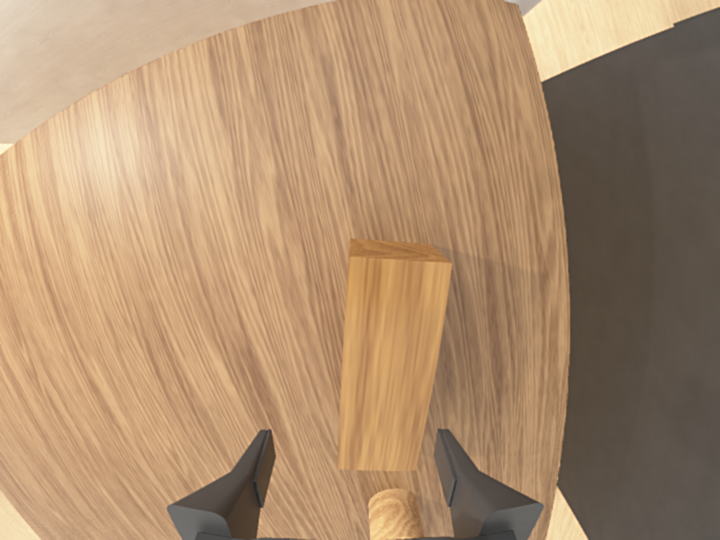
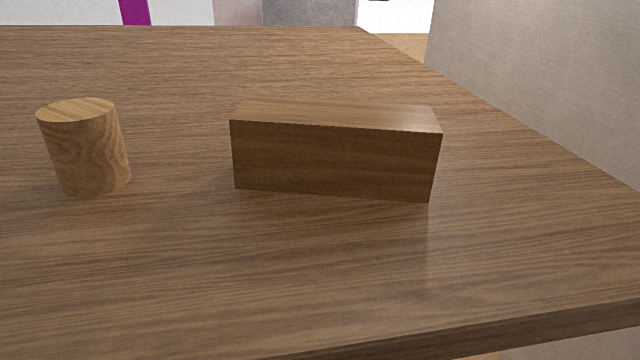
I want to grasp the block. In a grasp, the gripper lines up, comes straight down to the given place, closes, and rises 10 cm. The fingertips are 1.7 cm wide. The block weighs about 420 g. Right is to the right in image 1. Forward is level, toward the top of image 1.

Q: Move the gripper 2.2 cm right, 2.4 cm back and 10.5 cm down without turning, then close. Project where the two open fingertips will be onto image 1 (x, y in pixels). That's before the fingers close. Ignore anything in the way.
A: (335, 371) and (433, 370)

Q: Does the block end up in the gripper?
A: Yes.

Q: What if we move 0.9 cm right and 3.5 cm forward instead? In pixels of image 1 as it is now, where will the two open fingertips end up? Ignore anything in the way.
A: (285, 376) and (465, 373)

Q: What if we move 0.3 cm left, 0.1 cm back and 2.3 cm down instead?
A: (276, 414) and (419, 414)

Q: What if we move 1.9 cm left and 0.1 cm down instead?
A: (233, 439) and (391, 444)

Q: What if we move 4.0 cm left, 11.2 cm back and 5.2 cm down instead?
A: (253, 503) and (348, 509)
